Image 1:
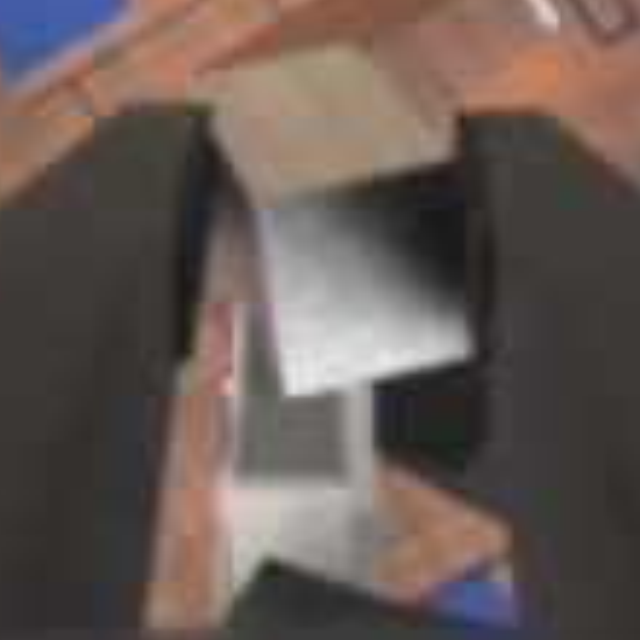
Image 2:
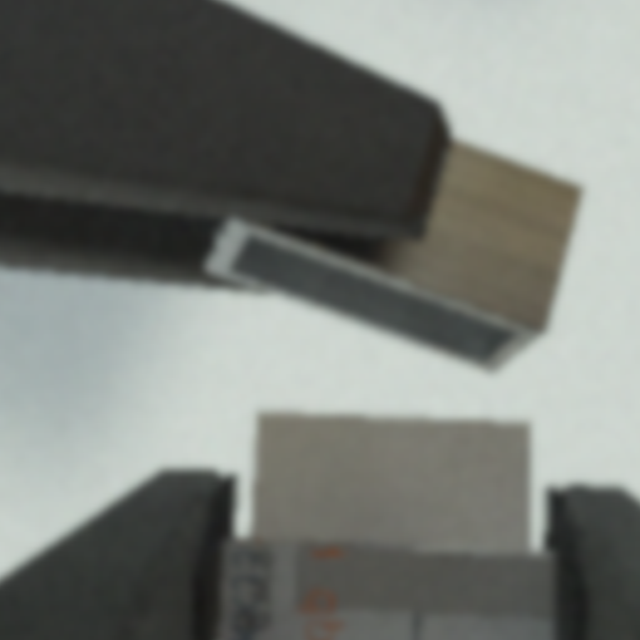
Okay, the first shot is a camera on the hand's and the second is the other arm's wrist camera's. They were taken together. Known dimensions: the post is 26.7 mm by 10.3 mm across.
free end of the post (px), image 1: [289, 380]
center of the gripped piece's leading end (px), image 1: [336, 294]
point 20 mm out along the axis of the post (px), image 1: [275, 197]
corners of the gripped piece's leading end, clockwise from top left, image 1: [213, 244], [376, 207], [484, 353], [287, 401]
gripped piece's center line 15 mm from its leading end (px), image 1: [309, 129]
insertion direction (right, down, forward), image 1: [0.07, 0.89, 0.45]
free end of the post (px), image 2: [392, 426]
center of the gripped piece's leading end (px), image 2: [370, 301]
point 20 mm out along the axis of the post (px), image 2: [398, 237]
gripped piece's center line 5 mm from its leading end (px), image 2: [383, 257]
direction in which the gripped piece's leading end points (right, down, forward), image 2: [-0.29, 0.89, -0.35]
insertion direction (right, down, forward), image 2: [-0.05, 0.96, -0.28]
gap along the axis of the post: 11.6 mm
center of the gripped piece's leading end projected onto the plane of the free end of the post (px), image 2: [366, 415]
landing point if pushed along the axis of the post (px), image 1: [342, 399]
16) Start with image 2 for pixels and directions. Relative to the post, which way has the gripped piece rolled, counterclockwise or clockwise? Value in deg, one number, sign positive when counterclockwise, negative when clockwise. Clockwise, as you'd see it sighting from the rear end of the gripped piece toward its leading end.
14
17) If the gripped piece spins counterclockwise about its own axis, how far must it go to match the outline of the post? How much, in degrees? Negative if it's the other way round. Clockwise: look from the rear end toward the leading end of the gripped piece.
-14
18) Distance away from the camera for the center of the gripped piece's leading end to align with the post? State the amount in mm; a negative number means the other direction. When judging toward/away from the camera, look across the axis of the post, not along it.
4.7
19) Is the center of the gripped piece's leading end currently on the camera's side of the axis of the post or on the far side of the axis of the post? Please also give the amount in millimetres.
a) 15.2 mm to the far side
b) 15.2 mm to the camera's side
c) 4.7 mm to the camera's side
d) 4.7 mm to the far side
c
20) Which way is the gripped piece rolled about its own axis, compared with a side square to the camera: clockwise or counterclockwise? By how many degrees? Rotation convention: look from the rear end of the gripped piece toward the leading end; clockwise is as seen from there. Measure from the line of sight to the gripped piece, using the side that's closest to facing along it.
counterclockwise, 9°
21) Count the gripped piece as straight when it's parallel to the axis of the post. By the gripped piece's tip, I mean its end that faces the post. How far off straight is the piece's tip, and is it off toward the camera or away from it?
6°, toward the camera
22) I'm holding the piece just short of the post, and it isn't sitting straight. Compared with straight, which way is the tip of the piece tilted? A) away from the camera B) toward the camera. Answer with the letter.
B
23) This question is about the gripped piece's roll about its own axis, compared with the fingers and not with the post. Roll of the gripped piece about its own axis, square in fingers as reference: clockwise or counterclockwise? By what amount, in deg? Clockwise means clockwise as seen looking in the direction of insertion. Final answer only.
counterclockwise, 14°
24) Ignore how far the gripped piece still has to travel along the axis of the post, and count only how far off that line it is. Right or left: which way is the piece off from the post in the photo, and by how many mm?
Left, 2.6 mm
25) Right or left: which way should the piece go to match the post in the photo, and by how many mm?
Right, 2.6 mm
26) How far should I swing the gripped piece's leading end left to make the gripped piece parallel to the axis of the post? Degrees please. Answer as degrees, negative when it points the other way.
-14
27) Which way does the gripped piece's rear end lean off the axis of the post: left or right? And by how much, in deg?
right, 14°
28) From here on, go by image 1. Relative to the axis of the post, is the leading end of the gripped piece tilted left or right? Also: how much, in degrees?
right, 5°
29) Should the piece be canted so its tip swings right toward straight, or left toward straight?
Left
